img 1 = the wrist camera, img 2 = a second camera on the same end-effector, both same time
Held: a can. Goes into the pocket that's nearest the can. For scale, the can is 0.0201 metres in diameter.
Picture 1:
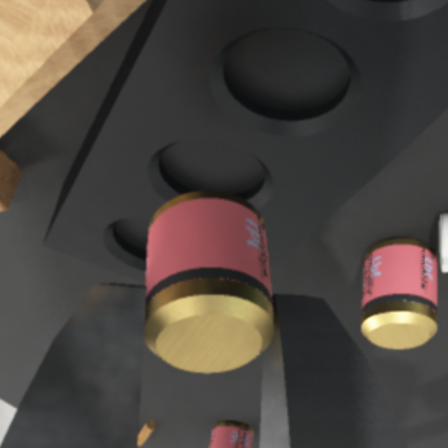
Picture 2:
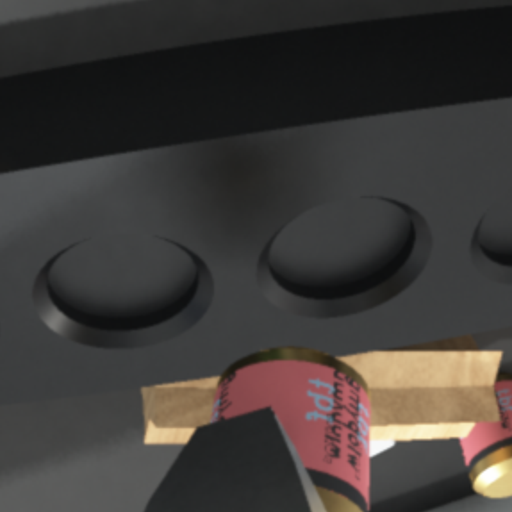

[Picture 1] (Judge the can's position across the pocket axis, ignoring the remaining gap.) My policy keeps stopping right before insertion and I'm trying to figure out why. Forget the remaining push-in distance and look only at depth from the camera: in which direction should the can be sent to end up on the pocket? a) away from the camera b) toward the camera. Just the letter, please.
a
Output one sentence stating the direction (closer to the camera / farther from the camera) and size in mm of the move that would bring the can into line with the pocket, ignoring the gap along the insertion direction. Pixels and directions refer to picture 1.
Move it 10.9 mm farther from the camera.
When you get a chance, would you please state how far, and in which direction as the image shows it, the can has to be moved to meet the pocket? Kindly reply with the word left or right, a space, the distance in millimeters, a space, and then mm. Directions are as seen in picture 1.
left 0.9 mm
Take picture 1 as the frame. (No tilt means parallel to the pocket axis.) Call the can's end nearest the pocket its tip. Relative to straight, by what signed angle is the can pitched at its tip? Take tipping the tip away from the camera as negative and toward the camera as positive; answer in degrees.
-12°
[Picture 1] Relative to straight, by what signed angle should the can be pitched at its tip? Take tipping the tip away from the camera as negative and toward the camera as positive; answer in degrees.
+12°
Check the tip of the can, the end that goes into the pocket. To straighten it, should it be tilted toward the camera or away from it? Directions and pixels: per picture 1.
Toward the camera
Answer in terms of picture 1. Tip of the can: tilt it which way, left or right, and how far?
9° to the right
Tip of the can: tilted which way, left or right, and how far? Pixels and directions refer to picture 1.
9° to the left
